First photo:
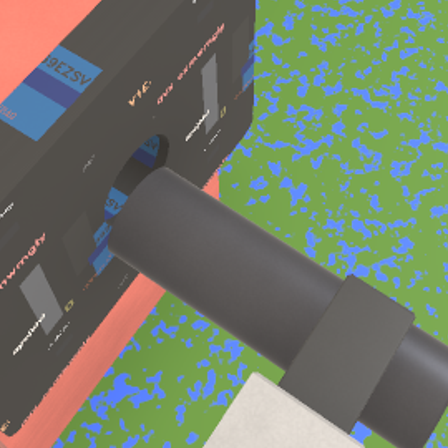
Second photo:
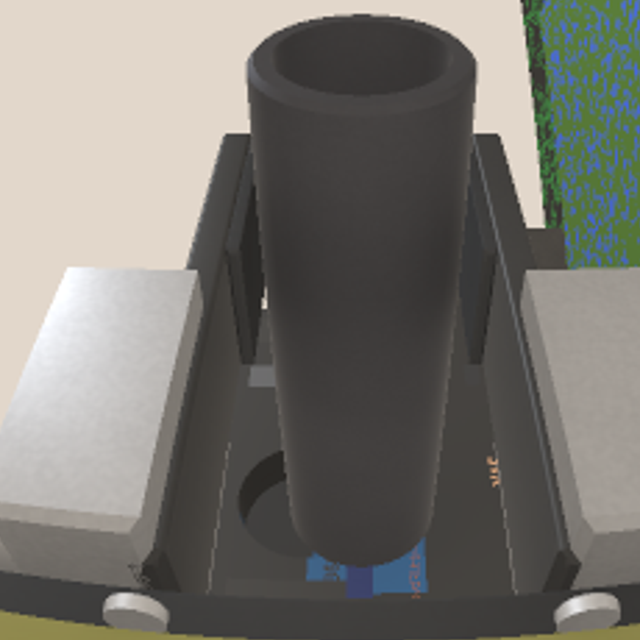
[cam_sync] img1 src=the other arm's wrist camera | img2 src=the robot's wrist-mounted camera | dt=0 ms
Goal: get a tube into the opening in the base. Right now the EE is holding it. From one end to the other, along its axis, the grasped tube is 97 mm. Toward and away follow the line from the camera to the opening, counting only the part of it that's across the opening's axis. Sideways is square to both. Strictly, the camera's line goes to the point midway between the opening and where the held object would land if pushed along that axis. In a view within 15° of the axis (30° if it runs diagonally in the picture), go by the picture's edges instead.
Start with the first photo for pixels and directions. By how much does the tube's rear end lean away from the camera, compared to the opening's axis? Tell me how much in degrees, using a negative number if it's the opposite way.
0.9

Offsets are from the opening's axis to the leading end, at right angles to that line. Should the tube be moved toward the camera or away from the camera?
toward the camera

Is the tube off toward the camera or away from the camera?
away from the camera

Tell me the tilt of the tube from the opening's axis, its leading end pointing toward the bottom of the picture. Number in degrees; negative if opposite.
-1.3
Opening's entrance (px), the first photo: (137, 180)
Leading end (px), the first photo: (139, 210)
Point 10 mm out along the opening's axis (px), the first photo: (166, 197)
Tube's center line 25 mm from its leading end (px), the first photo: (211, 257)
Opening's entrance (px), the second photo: (307, 498)
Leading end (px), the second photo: (361, 506)
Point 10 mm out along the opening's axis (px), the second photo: (304, 470)
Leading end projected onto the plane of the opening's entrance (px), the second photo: (361, 511)
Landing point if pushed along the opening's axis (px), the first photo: (134, 206)
